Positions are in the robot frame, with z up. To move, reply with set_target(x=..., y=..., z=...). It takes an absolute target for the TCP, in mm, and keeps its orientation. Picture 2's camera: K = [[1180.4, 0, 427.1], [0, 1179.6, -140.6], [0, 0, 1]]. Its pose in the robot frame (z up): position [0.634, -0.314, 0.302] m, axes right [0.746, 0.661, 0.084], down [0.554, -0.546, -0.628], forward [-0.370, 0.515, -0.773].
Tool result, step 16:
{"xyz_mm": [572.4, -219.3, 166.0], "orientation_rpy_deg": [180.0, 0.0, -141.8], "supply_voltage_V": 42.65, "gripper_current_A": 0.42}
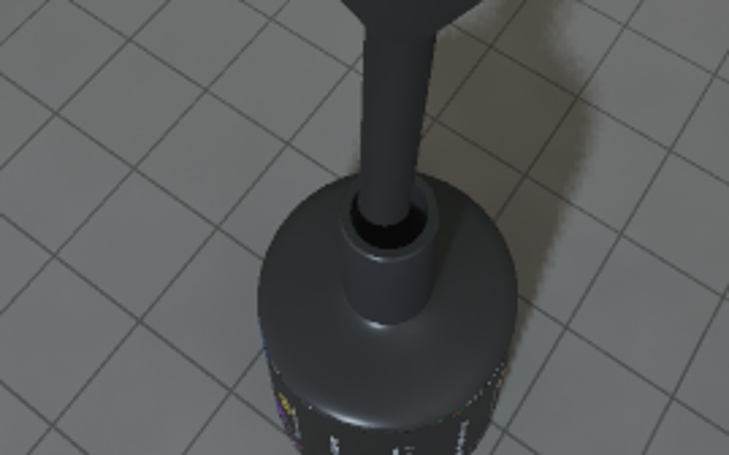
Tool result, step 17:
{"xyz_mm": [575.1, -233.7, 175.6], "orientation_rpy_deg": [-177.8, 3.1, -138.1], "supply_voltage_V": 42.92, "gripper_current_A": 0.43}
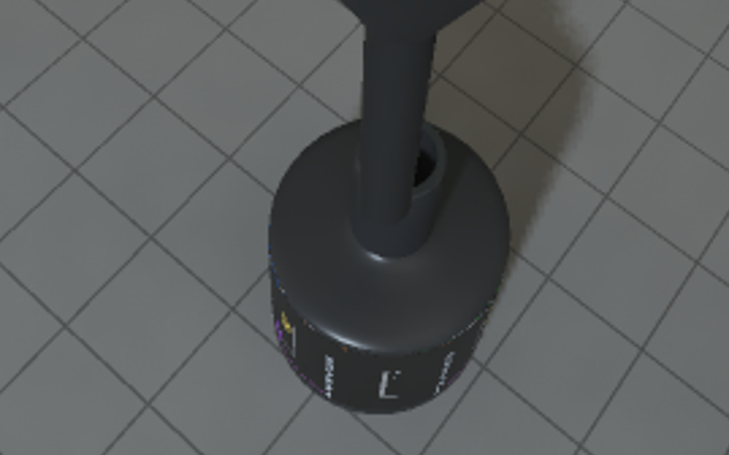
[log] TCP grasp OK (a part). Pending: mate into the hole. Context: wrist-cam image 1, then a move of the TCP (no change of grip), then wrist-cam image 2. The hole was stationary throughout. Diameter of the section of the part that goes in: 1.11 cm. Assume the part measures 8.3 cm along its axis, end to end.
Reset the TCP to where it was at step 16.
set_target(x=572.4, y=-219.3, z=166.0)
